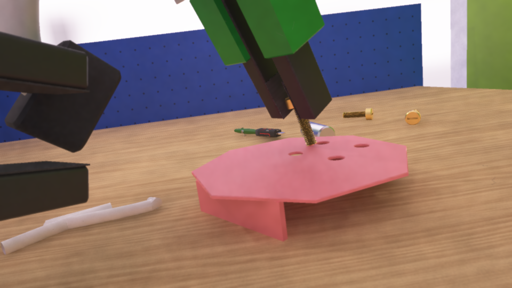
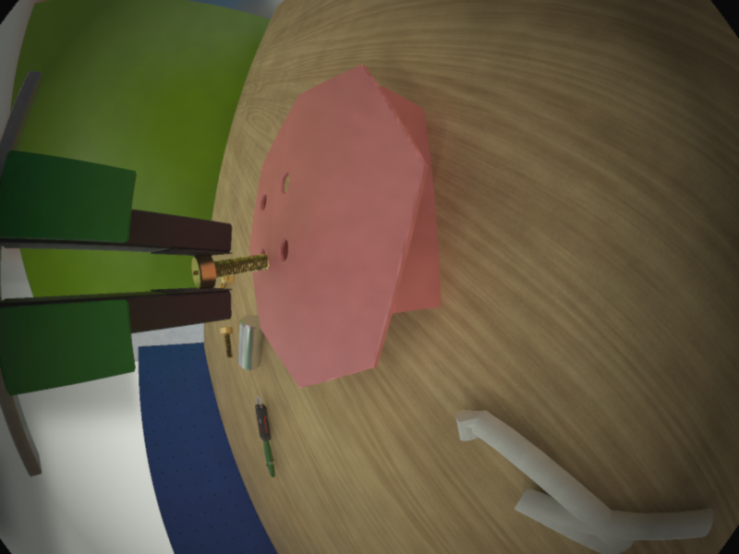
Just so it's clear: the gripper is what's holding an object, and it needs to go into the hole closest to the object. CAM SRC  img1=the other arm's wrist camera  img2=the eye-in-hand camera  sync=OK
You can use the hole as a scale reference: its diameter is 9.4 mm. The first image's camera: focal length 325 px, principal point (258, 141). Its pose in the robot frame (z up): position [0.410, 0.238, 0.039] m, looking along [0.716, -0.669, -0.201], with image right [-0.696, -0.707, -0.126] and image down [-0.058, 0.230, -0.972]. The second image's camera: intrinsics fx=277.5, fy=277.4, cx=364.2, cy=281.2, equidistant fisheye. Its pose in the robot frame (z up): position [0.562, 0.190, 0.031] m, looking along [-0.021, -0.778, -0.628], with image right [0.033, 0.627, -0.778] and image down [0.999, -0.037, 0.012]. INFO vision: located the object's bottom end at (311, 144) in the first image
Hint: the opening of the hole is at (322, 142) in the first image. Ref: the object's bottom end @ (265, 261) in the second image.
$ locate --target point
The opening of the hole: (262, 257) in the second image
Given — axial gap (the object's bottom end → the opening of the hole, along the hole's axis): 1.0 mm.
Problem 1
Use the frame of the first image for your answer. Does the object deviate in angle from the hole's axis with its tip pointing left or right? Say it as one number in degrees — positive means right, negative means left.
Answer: +13
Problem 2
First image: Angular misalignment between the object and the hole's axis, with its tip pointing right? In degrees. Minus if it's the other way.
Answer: +13
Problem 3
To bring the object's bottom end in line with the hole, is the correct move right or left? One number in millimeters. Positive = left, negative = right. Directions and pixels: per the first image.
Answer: -7.7
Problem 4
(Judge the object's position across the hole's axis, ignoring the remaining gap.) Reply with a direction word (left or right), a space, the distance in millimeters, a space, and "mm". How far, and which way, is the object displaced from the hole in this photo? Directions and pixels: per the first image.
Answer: left 7.7 mm
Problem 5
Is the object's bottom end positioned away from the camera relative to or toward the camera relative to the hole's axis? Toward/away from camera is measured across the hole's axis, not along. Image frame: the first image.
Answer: Toward
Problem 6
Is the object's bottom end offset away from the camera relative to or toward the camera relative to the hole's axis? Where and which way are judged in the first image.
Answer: Toward
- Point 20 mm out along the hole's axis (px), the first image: (320, 115)
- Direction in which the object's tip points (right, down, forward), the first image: [0.35, 0.92, 0.19]
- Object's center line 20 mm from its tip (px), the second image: (228, 267)
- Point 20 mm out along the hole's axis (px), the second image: (225, 257)
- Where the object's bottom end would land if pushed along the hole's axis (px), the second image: (267, 261)
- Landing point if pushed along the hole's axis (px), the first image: (311, 145)
